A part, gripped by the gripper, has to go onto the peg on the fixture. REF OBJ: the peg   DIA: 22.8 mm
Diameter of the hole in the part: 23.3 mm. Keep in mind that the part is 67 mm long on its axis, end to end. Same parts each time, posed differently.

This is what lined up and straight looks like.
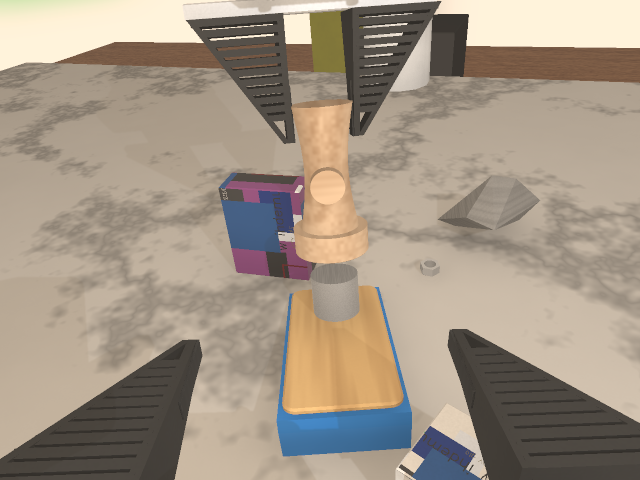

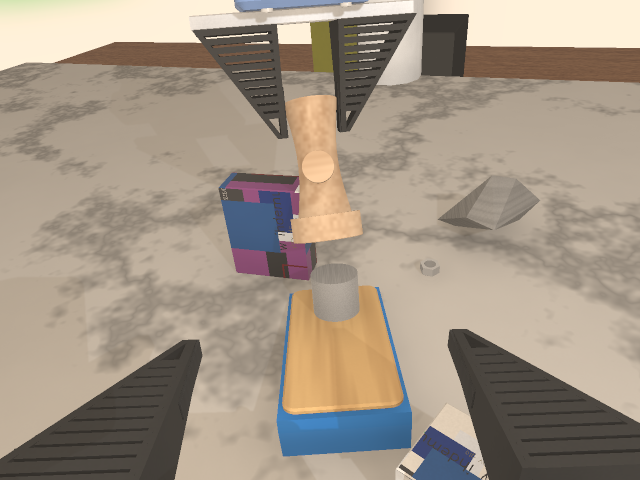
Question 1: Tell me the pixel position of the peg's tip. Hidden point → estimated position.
(333, 273)

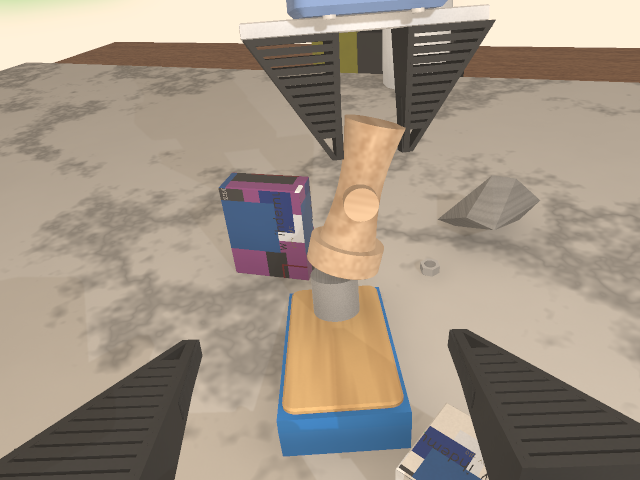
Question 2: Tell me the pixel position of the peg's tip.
(333, 273)

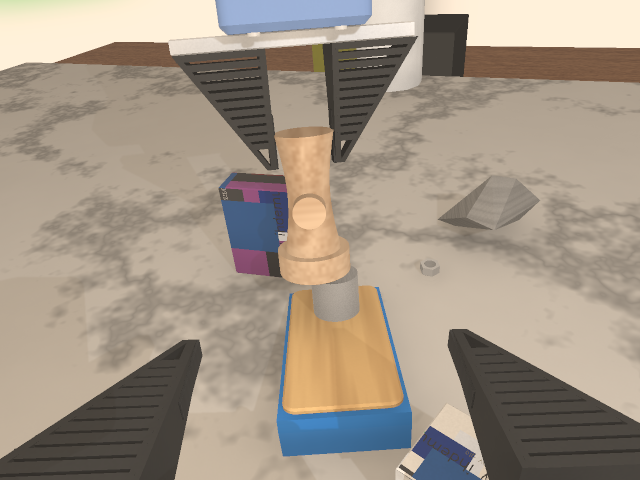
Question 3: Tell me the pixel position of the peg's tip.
(333, 273)

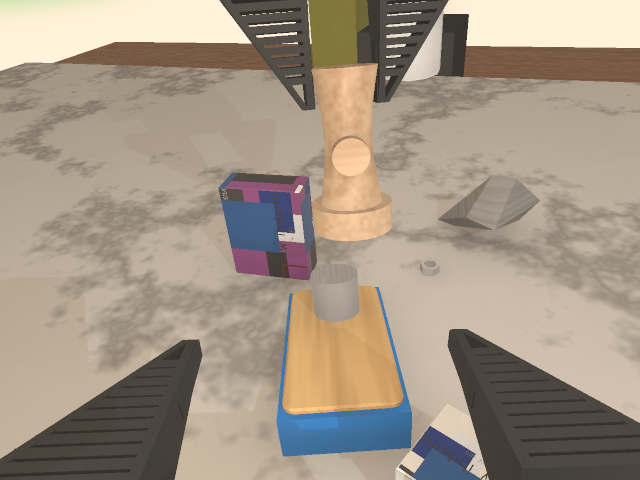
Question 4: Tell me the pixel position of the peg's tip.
(333, 273)

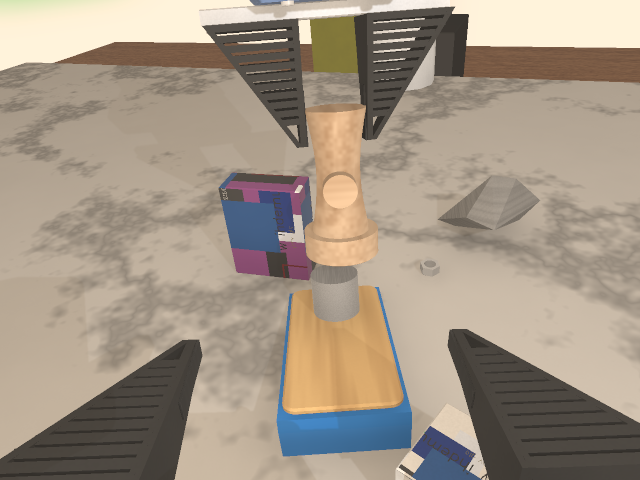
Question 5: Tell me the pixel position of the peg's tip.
(333, 273)
